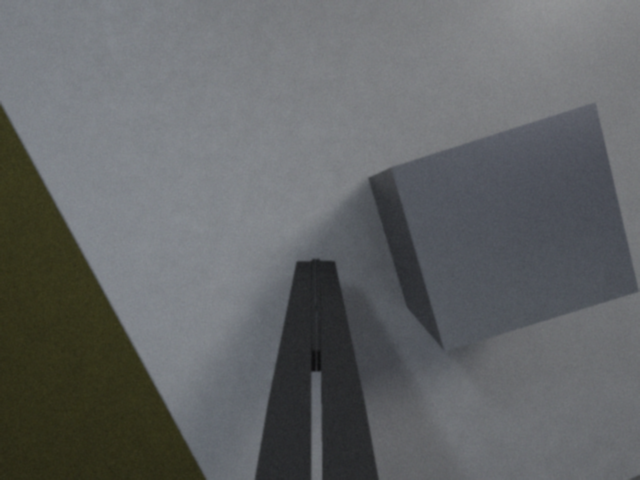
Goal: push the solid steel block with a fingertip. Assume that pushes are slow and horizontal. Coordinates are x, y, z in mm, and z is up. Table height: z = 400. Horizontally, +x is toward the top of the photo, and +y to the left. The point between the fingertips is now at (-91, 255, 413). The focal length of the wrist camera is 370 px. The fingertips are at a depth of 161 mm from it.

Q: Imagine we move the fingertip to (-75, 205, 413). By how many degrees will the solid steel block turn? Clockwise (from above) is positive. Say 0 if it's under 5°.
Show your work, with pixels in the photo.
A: The push goes from (315, 270) to (430, 234).
In the photo, it goes mostly right.
The center of mass is at (482, 225). Projected to the push's height, it's at (468, 223).
The push's line passes through the center of mass.
Pushing right, through the center of mass, slides it with almost no turn.
Answer: 0
